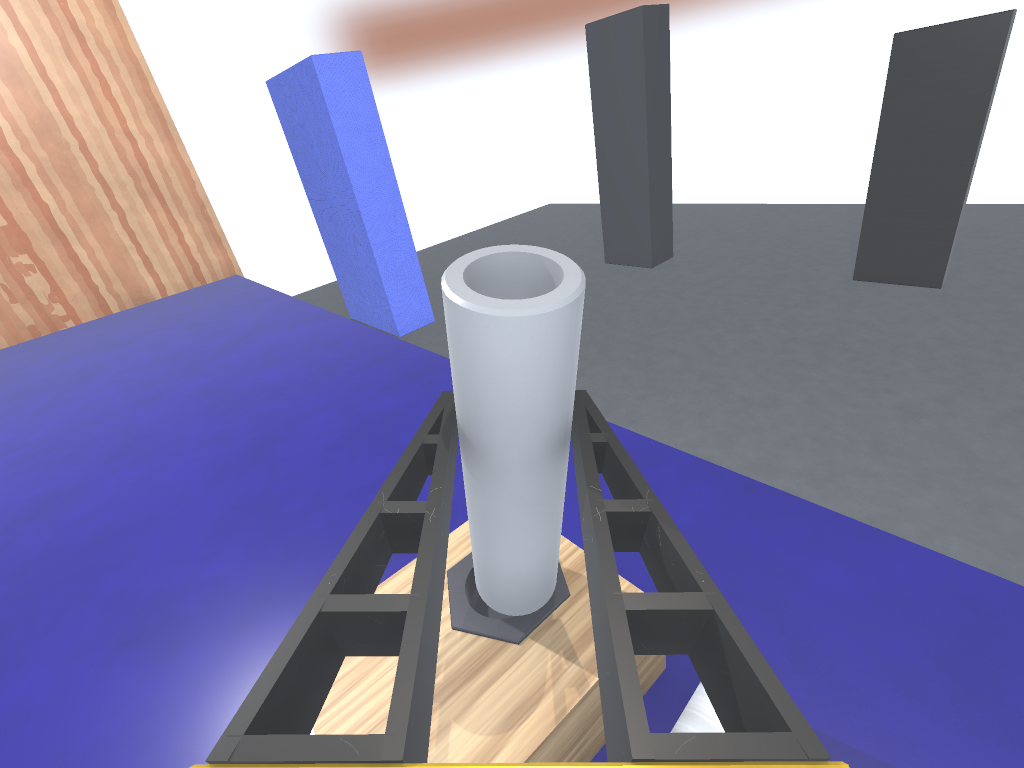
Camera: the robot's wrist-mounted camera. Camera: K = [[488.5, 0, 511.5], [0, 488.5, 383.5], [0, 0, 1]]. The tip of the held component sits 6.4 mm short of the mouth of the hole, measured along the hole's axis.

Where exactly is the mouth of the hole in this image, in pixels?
[505, 581]
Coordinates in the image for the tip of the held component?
[515, 574]
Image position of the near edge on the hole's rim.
[514, 616]
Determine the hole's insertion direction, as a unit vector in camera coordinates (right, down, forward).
[0.17, 0.86, 0.48]
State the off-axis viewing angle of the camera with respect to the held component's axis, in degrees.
28
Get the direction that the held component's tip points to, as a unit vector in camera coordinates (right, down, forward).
[0.01, 0.76, 0.65]
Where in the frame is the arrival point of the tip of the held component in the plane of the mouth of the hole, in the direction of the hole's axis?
[518, 585]
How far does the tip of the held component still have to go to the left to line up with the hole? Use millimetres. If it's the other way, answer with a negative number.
4.9
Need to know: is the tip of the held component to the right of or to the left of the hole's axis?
Right
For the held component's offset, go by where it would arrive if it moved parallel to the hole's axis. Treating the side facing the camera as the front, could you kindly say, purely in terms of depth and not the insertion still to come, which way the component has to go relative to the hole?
Toward the back
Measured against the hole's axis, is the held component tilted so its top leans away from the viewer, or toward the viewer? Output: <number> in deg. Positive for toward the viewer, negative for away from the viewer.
13
